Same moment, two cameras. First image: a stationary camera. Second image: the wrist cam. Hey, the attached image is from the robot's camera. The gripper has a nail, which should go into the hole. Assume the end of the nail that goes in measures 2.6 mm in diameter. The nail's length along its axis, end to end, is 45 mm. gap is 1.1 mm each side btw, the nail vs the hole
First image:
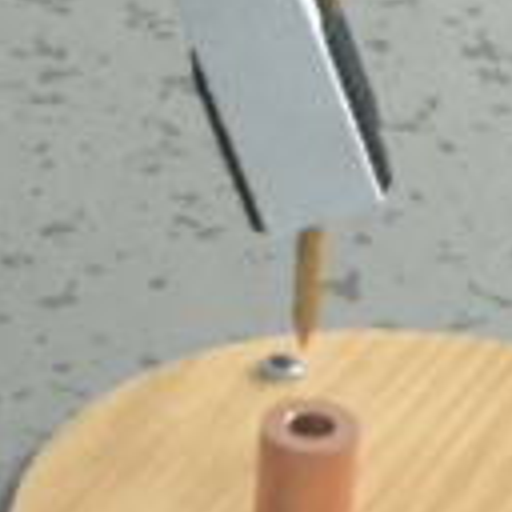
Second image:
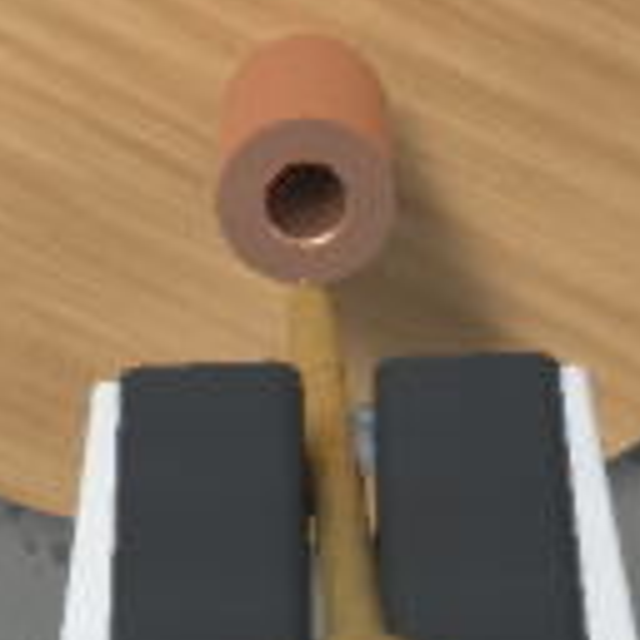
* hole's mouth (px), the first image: [310, 424]
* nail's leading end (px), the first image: [302, 349]
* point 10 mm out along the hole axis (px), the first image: [317, 339]
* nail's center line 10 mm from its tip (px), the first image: [308, 265]
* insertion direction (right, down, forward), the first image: [-0.07, 0.93, 0.36]
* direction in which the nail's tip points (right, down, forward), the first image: [-0.05, 0.91, 0.41]
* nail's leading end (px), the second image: [305, 281]
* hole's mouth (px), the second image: [305, 202]
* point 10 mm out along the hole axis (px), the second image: [306, 265]
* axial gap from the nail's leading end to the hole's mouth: 8.8 mm
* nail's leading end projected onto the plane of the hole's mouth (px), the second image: [305, 225]
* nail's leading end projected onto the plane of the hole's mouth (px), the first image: [296, 423]
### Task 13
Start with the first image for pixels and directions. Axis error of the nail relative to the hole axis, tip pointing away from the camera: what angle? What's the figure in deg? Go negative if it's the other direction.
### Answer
3
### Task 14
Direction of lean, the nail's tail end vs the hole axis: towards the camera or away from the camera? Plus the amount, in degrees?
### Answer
towards, 3 degrees
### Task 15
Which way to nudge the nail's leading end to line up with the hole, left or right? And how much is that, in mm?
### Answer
right, 1.4 mm
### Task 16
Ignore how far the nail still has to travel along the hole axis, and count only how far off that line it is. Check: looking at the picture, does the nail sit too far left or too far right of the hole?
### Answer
Too far left
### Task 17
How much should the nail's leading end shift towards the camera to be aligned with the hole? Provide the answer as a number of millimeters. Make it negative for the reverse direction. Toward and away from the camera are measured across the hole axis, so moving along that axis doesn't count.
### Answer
-0.1
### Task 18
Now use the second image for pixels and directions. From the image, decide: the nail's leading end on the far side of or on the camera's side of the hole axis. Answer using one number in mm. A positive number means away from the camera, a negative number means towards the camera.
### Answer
1.4
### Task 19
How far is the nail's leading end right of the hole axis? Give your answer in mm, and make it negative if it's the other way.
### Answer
0.0
